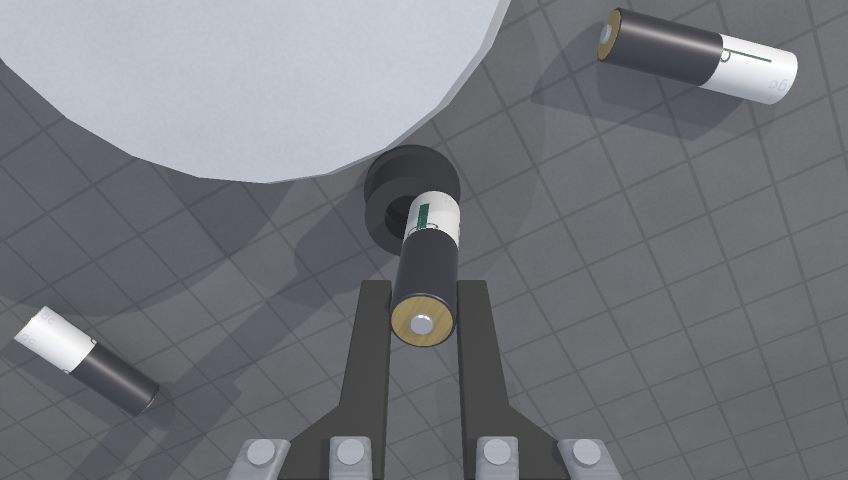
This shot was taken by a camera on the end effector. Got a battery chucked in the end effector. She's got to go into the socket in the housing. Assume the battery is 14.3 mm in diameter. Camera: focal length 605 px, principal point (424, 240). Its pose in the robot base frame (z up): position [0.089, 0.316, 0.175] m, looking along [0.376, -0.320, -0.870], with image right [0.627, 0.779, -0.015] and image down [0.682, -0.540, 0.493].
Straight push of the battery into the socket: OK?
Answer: Not yet. Tilt the battery's tail end 3° right, pivoting on its leading end. Move the battery 6.9 mm left and 3.7 mm away from the camera. Then guide it straight in.

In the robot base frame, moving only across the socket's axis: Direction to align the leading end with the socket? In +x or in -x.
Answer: -x

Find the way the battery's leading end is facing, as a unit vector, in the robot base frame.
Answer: [0.03, 0.04, -1.00]

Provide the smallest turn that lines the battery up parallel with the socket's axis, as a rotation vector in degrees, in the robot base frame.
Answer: [-2, 2, 0]

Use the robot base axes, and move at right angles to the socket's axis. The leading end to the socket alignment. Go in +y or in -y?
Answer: -y

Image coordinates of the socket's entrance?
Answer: (410, 218)

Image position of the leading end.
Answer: (434, 213)

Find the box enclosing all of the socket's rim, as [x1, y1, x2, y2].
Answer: [384, 195, 435, 241]

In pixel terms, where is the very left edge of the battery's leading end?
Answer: (409, 212)

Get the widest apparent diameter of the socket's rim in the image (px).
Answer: 52 px

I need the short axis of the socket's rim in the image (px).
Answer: 45 px

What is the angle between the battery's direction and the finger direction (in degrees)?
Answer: 15°

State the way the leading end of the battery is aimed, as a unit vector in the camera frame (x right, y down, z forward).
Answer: [0.07, -0.49, 0.87]

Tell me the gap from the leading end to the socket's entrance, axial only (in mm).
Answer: 3.4 mm

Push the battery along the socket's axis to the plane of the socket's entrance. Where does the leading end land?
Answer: (434, 208)
